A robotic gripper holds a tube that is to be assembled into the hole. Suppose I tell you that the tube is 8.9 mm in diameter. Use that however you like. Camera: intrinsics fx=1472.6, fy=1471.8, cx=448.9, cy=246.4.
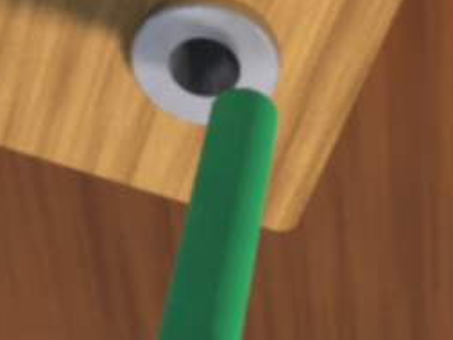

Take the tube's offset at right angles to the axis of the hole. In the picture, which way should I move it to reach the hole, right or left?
left
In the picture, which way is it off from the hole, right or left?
right
